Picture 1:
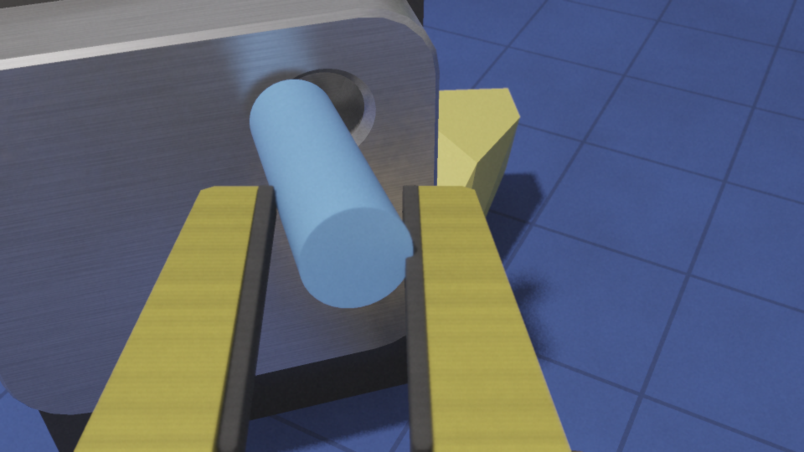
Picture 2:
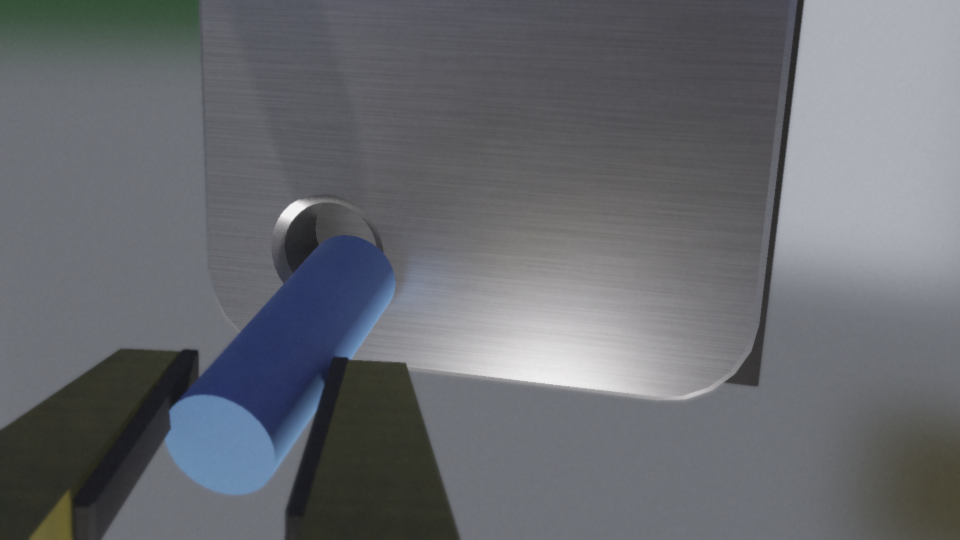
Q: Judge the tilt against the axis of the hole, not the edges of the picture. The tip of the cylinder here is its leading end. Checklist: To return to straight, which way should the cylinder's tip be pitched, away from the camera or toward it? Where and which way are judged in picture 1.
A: The tip should be pitched 11° toward the camera.
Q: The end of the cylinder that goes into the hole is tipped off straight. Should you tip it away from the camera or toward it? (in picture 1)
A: toward
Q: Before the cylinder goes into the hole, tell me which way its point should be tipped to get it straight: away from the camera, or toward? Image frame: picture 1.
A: Toward
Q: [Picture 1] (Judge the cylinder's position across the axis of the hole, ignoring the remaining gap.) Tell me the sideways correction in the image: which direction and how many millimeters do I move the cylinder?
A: Right, 4.3 mm
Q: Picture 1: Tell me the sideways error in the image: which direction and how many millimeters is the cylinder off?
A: Left, 4.3 mm
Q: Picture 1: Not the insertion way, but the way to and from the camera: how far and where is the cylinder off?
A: 3.1 mm too close to the camera
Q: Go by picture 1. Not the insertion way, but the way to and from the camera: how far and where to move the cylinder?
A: 3.1 mm farther from the camera
